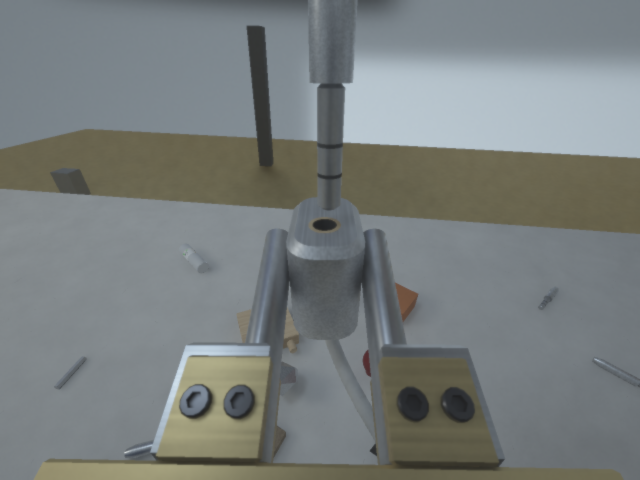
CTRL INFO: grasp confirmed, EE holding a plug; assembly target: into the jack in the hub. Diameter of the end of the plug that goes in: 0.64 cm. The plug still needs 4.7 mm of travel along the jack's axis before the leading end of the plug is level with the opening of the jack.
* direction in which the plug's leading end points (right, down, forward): [0.00, 0.85, 0.52]
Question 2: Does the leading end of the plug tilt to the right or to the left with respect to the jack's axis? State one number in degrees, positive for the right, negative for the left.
-0.5
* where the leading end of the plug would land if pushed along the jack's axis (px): (328, 221)
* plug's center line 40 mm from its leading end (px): (332, 25)
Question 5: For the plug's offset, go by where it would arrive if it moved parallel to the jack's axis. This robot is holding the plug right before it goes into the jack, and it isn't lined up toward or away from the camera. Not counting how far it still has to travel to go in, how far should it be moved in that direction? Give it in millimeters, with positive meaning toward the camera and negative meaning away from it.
+1.8 mm
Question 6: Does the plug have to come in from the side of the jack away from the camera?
Yes
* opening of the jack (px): (324, 224)
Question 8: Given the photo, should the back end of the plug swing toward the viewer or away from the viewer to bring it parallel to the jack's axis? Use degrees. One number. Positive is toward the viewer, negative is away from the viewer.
1.3
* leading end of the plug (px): (328, 207)
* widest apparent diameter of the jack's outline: 24 px
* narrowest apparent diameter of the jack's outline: 12 px
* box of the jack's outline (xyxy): [312, 219, 336, 231]
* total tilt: 1.4°
